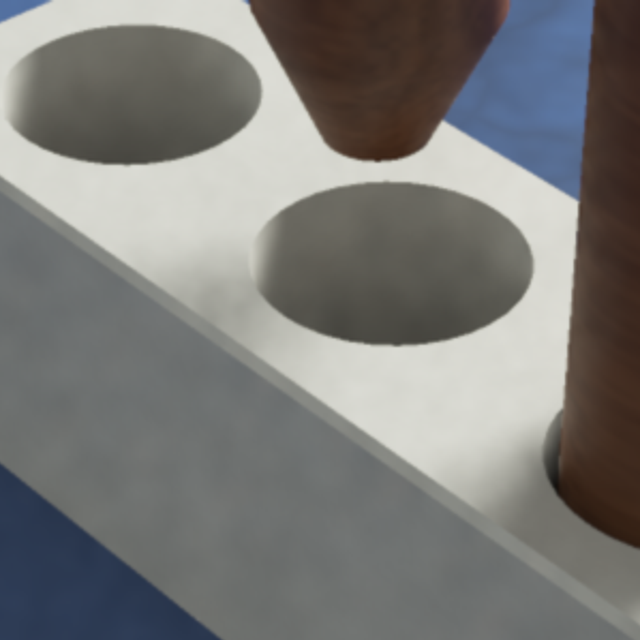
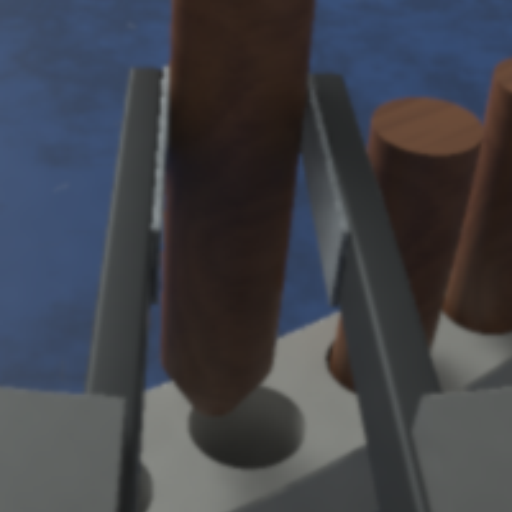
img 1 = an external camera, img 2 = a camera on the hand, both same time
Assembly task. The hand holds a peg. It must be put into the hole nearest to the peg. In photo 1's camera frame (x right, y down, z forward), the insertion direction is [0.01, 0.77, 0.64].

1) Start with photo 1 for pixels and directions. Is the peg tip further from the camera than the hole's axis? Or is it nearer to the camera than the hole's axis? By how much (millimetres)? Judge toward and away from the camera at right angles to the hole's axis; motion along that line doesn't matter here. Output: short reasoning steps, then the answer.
Photo 1: leading end at (376, 131), hole at (391, 260)
Photo 2: leading end at (213, 399), hole at (247, 424)
Let g be the gap along the axis, d the offset away from photo 1's camera, and s the offset to the right in photo 1
s ≈ -1.4 mm
In photo 1 it looks 9.3 mm out along the axis: 0.82 g + 0.58 d = 9.3
In photo 2 it looks -6.2 mm across the axis (right is positive): -1.0 d + 0.08 s = -6.2
Solving: g = 7.0 mm, d = 6.1 mm
Answer: further, 6.1 mm
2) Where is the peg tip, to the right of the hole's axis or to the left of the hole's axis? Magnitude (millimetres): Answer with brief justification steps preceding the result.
Leading end at (376, 131), hole at (391, 260)
Gap along the axis ≈ 7.1 mm
Pushed straight in, it lands at (374, 212)
Its miss has a component of 18.5 px to the left
Scale that way ≈ 13.68 px/mm
Offset = 18.5 / 13.68 = 1.4 mm
Answer: left, 1.4 mm
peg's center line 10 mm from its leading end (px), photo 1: (378, 10)
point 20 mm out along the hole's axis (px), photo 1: (398, 20)
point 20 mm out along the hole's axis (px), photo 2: (256, 348)
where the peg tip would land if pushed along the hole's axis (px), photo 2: (211, 424)
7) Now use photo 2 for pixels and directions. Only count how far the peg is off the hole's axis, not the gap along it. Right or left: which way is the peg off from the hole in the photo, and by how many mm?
Left, 6.2 mm
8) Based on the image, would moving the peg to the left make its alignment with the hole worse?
Yes
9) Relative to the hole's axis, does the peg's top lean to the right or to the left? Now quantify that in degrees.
0 degrees
